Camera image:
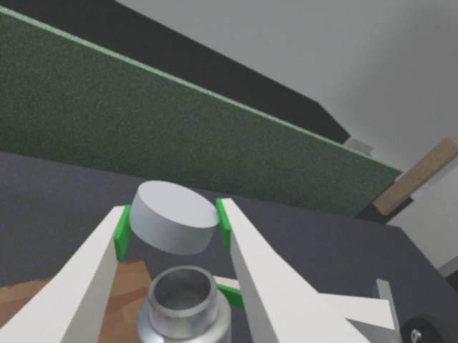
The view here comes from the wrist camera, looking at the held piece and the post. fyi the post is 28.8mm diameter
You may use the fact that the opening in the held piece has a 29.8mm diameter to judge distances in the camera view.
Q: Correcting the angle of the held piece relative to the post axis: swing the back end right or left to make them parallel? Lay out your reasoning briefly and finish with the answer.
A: Leading end at x=169, y=228
10 mm back along its center line: x=178, y=206
If it were straight, that would be at x=167, y=205
The difference has a component of 11.0 px right
At about 2.63 px/mm, that's 11.0 / 2.63 = 4.2 mm
Its back end leans asin(4.2 / 10) = 25° that way, so its leading end points left
=> Left
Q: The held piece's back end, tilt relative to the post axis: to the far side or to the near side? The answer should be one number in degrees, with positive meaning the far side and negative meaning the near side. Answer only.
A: 1
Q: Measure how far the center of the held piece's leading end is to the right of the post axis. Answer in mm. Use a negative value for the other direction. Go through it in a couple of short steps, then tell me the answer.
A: Leading end at x=169, y=228, post at x=182, y=287
Gap along the axis ≈ 26.0 mm
Pushed straight on, it lands at x=173, y=279
Its miss has a component of 9.0 px left
Scale that way ≈ 2.41 px/mm
Offset = 9.0 / 2.41 = 3.7 mm
=> -3.7
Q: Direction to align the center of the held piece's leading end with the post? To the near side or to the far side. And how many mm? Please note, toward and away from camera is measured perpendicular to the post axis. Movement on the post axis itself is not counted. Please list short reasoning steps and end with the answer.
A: Leading end at x=169, y=228, post at x=182, y=287
Gap along the axis ≈ 26.0 mm
Pushed straight on, it lands at x=173, y=279
Its miss has a component of 9.3 px to the far side
Scale that way ≈ 1.68 px/mm
Offset = 9.3 / 1.68 = 5.5 mm
=> Near side, 5.5 mm
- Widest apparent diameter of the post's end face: 68 px
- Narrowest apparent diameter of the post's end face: 48 px
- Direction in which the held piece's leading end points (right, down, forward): [-0.41, 0.88, 0.25]
